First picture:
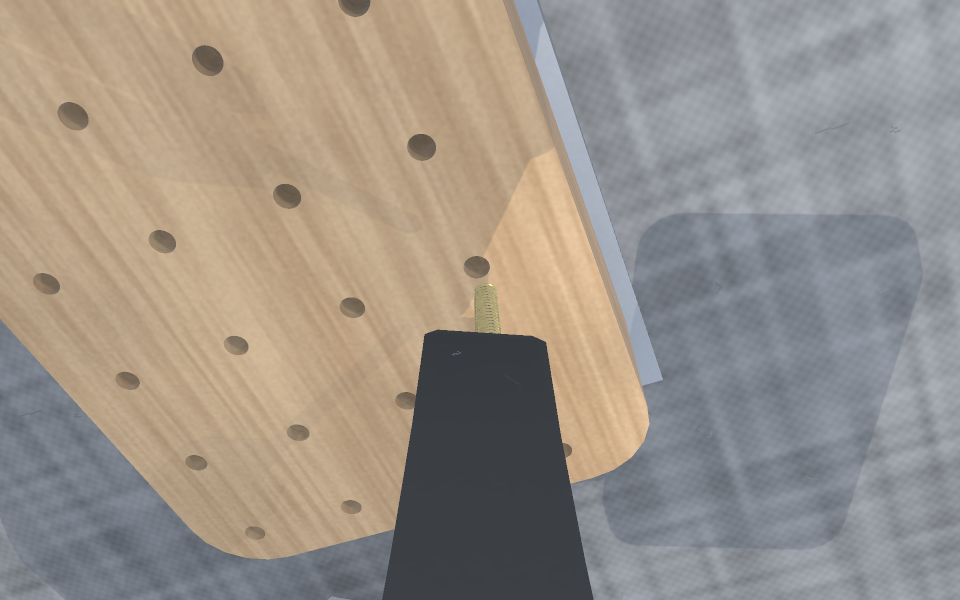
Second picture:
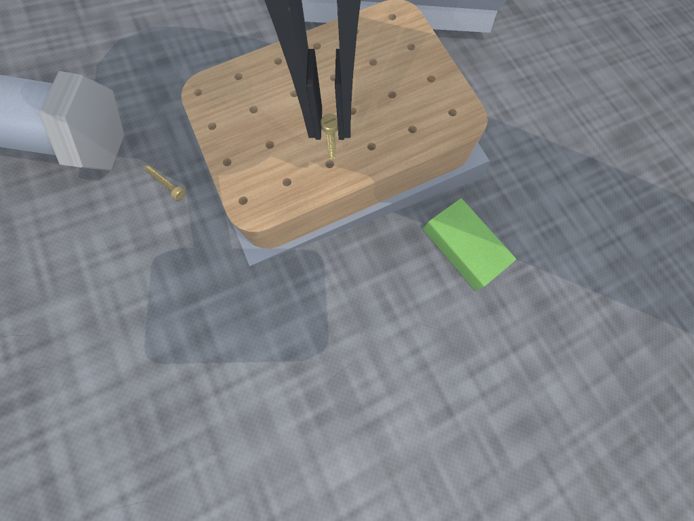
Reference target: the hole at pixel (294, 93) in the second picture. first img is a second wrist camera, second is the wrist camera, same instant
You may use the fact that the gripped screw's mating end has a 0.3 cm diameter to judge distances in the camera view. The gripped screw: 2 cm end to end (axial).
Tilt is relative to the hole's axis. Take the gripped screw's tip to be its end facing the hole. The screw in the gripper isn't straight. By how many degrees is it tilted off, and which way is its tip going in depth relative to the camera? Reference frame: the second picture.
2°, tip away from the camera

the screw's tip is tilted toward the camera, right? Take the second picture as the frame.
no

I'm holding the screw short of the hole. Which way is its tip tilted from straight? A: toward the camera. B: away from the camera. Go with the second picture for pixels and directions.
B

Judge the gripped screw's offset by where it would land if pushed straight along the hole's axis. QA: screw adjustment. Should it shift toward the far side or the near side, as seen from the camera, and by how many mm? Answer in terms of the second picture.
Far side, 36 mm

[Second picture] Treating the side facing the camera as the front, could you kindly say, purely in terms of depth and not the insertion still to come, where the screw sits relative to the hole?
In front of it

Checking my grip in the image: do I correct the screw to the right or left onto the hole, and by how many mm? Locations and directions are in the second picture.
Left, 10 mm

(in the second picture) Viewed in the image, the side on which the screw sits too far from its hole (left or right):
Right
